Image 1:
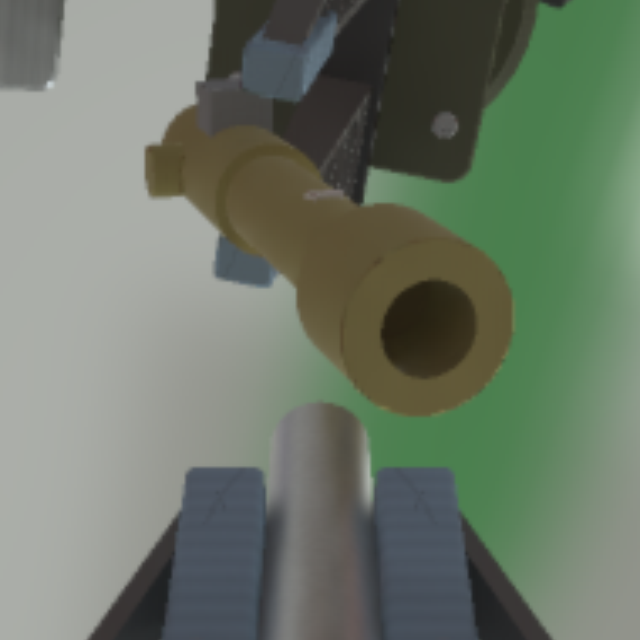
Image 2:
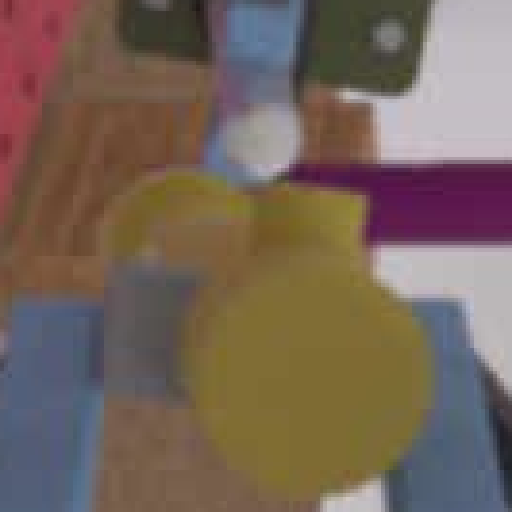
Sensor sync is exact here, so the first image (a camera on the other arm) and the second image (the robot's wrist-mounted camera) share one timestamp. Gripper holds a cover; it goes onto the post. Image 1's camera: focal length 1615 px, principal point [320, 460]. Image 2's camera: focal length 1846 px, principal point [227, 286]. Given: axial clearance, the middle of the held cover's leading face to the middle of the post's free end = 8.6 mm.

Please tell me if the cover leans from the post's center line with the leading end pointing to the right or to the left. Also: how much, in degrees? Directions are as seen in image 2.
6° left
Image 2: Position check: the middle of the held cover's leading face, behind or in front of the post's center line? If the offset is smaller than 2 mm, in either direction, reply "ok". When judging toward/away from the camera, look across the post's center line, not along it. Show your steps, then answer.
Image 2: leading end at [179, 246], post at [261, 142]
Image 1: leading end at [429, 329], post at [319, 443]
Let g be the gap along the axis, d the offset away from image 2's camera, and s the offset to the right in image 2
s ≈ -9.7 mm
In image 2 it looks 9.5 mm out along the axis: 0.32 g + 0.95 d + 0.07 s = 9.5
In image 1 it looks 10.3 mm out along the axis: 0.39 g - 0.22 d - 0.89 s = 10.3
Solving: g = 8.7 mm, d = 7.8 mm
Answer: Behind
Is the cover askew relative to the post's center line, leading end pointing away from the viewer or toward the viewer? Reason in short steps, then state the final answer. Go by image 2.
Leading end at [179, 246]
50 mm back along its center line: [236, 303]
If it were straight, that would be at [185, 473]
The difference has a component of 153.7 px toward the viewer
At about 11.34 px/mm, that's 153.7 / 11.34 = 13.6 mm
Its back end leans asin(13.6 / 50) = 16° that way, so its leading end points away from the viewer
Answer: Away
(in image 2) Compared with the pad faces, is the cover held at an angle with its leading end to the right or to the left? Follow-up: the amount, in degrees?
7° left
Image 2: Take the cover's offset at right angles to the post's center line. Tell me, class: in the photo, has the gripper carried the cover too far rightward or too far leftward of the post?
It has carried it too far leftward.
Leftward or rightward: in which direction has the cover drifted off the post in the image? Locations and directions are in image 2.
Leftward
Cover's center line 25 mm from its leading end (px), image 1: [346, 262]
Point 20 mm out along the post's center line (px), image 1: [319, 363]
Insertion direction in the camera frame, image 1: [0.00, 0.40, -0.91]
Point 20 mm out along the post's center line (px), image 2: [272, 205]
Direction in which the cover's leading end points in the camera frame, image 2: [-0.11, -0.11, 0.99]
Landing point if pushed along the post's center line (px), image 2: [178, 218]
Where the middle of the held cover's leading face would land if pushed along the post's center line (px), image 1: [435, 362]
